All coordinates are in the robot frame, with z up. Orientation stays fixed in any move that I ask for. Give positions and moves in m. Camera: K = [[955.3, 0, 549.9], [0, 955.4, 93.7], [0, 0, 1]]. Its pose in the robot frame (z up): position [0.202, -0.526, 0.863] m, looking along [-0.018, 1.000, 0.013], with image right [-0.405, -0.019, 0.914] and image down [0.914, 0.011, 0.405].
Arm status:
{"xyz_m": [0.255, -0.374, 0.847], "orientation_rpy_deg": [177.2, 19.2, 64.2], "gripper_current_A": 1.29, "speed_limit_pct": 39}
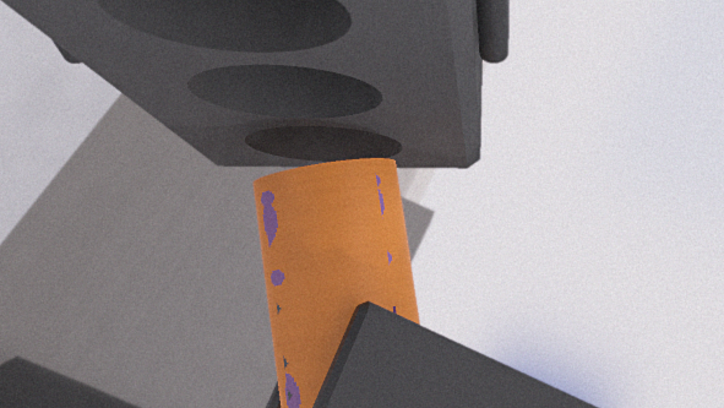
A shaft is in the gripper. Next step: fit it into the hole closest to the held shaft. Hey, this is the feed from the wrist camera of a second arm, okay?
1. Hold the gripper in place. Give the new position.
[0.255, -0.374, 0.847]
